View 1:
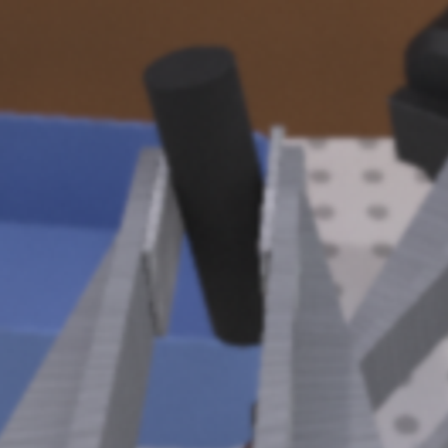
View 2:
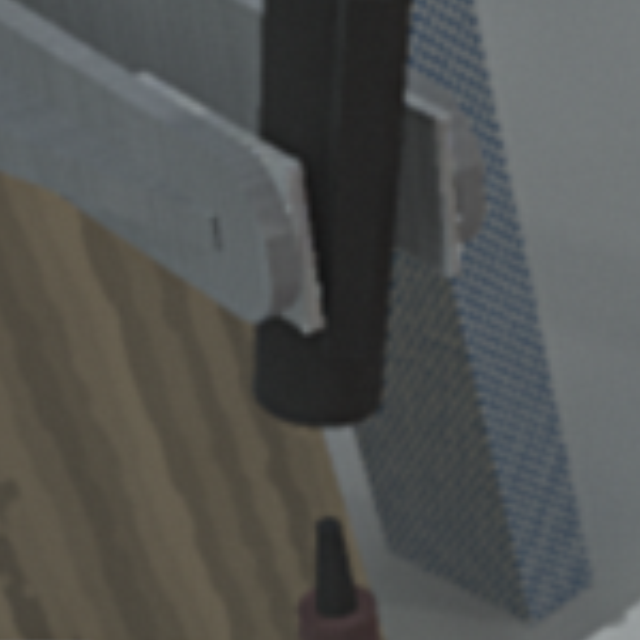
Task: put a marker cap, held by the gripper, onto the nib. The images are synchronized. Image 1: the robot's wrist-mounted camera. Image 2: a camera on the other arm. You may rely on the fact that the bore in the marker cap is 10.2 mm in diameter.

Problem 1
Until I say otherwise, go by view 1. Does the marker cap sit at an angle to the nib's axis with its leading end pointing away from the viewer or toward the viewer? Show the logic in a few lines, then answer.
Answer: Leading end at (254, 322)
30 mm back along its center line: (207, 139)
If it were straight, that would be at (231, 146)
The difference has a component of 11.6 px away from the viewer
At about 4.19 px/mm, that's 11.6 / 4.19 = 2.8 mm
Its rear end leans asin(2.8 / 30) = 5° that way, so its leading end points toward the viewer
Final answer: toward
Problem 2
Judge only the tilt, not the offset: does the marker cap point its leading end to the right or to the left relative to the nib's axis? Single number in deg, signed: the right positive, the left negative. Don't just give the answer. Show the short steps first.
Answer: Leading end at (254, 322)
30 mm back along its center line: (207, 139)
If it were straight, that would be at (231, 146)
The difference has a component of 22.8 px to the left
At about 7.71 px/mm, that's 22.8 / 7.71 = 3.0 mm
Its rear end leans asin(3.0 / 30) = 6° that way, so its leading end points to the right
Final answer: 6
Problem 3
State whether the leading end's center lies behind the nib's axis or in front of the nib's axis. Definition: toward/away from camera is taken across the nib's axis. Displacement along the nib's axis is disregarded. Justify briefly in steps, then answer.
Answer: View 1: leading end at (254, 322), nib at (260, 406)
View 2: leading end at (317, 396), nib at (328, 524)
Let g be the gap along the axis, d the offset away from view 1's camera, and s the offset to the right in view 1
s ≈ 0.6 mm
In view 1 it looks 11.8 mm out along the axis: 0.73 g + 0.69 d = 11.8
In view 2 it looks 11.8 mm out along the axis: 0.83 g - 0.44 d - 0.34 s = 11.8
Solving: g = 15.1 mm, d = 1.2 mm
Final answer: behind
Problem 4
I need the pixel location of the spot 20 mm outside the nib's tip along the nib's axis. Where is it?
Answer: (247, 301)
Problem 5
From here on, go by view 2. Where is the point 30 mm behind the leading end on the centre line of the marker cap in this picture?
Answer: (333, 76)
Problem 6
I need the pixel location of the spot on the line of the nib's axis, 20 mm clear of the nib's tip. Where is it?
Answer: (309, 342)
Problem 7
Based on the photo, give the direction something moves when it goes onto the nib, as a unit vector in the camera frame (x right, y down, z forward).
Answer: [0.02, 0.75, 0.66]
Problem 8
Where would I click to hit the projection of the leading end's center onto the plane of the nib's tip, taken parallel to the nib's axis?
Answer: (331, 531)
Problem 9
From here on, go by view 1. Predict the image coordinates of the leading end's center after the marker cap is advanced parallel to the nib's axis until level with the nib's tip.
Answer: (264, 400)
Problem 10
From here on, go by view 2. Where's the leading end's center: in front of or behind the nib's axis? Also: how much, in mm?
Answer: in front, 1.3 mm
